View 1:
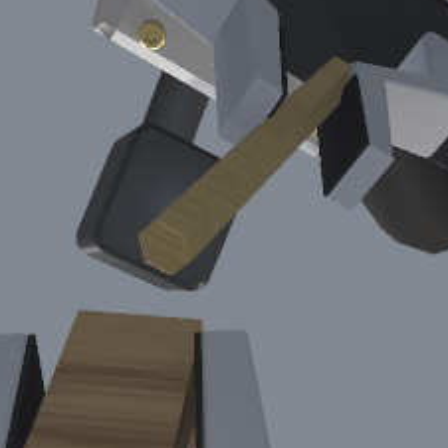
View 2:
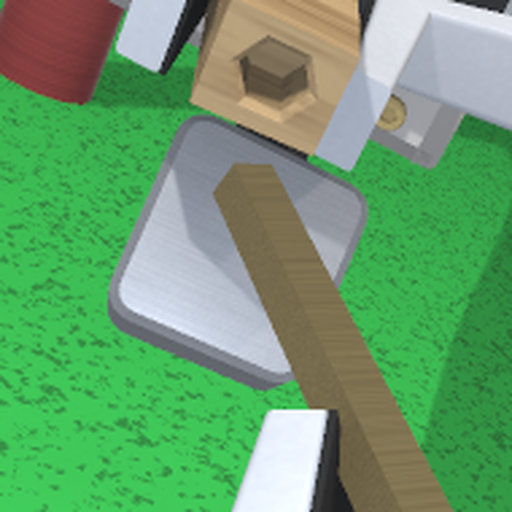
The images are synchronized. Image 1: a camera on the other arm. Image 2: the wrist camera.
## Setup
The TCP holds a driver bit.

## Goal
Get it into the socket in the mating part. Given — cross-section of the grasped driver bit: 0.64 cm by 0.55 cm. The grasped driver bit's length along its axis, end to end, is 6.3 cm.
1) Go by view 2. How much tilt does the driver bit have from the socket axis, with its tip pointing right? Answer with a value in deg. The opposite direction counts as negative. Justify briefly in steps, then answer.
Tip at (249,191)
30 mm back along its center line: (355,410)
If it were straight, that would be at (227,417)
The difference has a component of 127.5 px right
At about 14.96 px/mm, that's 127.5 / 14.96 = 8.5 mm
Its rear end leans asin(8.5 / 30) = 16° that way, so its tip points left
Final answer: -16

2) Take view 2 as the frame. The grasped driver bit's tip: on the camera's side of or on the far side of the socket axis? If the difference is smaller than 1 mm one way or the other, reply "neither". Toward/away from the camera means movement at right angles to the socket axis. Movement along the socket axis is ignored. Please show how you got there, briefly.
View 2: tip at (249,191), socket at (274,80)
View 1: tip at (163,249), socket at (143,358)
Let g be the gap along the axis, d the offset away from view 2's camera, and s the offset to the right in view 2
s ≈ -1.3 mm
In view 2 it looks 9.2 mm out along the axis: 0.43 g + 0.9 d + 0.01 s = 9.2
In view 1 it looks 11.4 mm out along the axis: 0.67 g + 0.75 d - 0.02 s = 11.4
Solving: g = 11.9 mm, d = 4.6 mm
Final answer: Far side

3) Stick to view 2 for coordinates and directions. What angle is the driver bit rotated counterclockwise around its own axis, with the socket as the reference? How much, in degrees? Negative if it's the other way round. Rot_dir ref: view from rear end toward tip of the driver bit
16
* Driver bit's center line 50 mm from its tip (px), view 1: (311,103)
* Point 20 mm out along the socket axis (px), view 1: (176,245)
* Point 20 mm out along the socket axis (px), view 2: (265,194)
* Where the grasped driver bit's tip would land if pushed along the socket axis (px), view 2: (255,123)
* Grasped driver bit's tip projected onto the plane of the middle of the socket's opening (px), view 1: (141,320)

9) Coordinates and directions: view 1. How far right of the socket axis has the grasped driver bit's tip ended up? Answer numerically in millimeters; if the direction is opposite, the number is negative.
-1.2

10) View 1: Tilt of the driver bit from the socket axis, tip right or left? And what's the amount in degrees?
Left, 16 degrees
